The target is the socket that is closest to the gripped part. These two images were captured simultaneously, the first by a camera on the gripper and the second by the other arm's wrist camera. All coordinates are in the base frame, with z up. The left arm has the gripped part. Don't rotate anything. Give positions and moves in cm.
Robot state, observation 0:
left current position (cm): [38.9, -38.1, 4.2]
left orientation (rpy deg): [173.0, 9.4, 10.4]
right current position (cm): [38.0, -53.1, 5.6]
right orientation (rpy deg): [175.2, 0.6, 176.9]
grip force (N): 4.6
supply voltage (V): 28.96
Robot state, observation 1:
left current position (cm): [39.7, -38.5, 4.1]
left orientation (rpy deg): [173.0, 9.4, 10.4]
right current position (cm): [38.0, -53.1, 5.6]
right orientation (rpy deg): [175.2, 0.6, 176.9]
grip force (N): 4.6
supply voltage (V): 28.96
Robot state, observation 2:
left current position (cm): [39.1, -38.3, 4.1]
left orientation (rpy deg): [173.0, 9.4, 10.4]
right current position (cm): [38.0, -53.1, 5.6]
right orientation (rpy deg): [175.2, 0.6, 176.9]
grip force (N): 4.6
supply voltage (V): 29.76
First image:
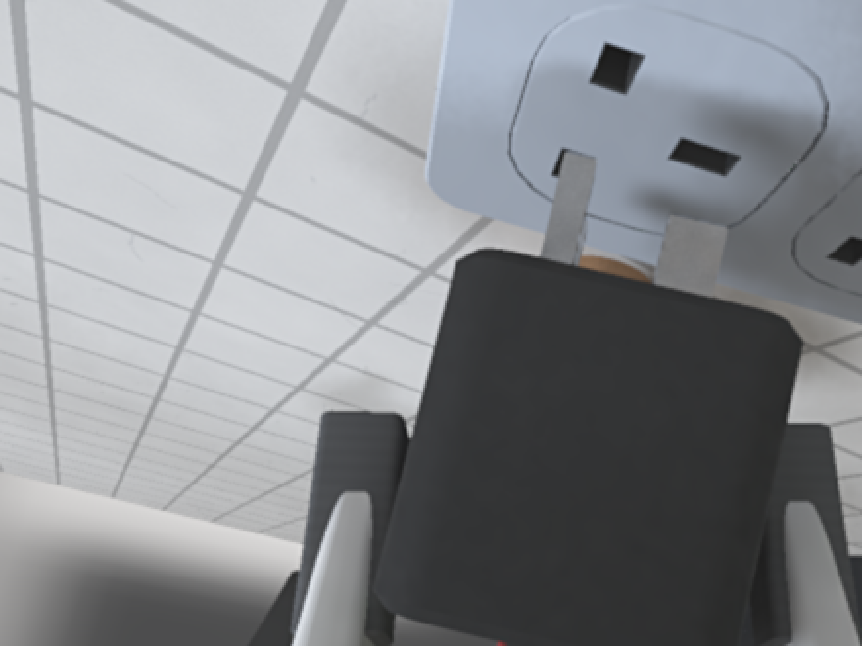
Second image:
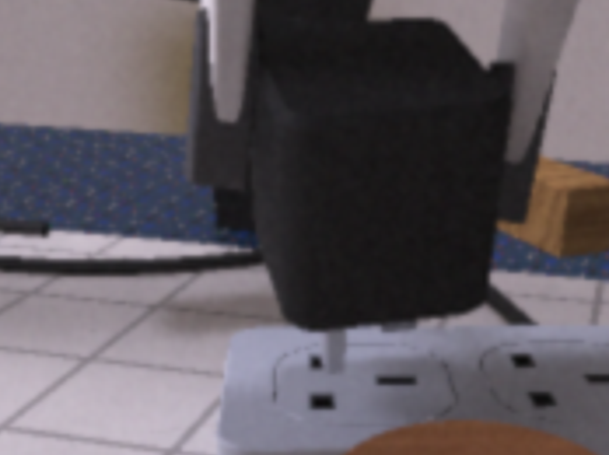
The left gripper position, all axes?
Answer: [39.1, -38.3, 4.1]

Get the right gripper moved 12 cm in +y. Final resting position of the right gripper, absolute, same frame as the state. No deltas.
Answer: [38.0, -41.1, 5.6]

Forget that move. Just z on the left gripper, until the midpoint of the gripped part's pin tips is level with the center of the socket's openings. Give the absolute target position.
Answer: [39.1, -38.3, 2.9]
